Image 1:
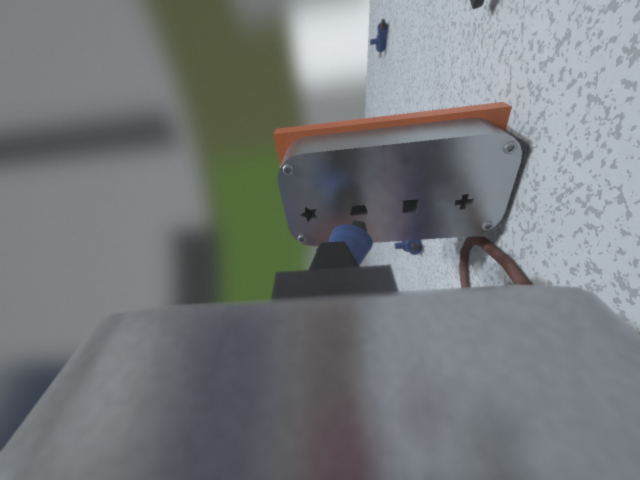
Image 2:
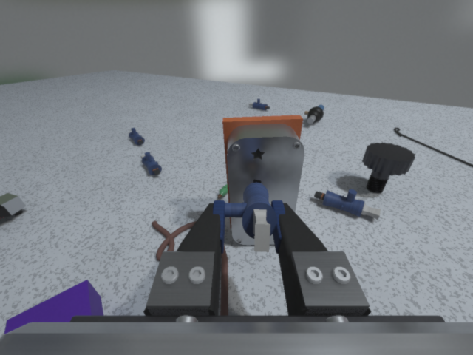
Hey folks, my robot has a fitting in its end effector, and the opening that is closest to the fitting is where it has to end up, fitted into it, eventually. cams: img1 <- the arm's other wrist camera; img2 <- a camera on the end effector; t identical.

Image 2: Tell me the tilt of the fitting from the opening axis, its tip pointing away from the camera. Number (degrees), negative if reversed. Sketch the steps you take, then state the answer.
If it were straight, the fitting would be seen about 38° from end-on
It's seen about 17° from end-on
Its back end leans 38 - 17 = 21° closer to the camera, so its tip points farther from the camera
So: 21

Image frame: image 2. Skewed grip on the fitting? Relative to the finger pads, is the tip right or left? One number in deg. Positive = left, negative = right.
-3
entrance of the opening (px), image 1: (358, 210)
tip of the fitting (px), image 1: (359, 224)
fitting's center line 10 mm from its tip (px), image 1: (351, 240)
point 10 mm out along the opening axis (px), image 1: (360, 223)
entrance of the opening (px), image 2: (257, 184)
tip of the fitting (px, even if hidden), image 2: (255, 191)
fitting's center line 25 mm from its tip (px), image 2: (257, 206)
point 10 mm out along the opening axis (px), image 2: (258, 194)
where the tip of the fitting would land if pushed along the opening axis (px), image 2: (254, 183)
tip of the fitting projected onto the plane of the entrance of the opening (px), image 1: (358, 214)

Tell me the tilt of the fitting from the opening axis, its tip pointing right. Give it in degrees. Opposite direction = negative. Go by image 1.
21

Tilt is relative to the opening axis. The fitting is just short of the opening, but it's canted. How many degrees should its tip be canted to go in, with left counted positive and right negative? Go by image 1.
+21°

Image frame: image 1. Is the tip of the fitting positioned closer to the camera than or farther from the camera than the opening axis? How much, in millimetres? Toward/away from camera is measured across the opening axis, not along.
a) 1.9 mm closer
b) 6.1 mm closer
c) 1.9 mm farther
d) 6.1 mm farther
c

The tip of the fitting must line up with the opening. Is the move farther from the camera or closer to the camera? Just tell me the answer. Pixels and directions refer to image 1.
closer
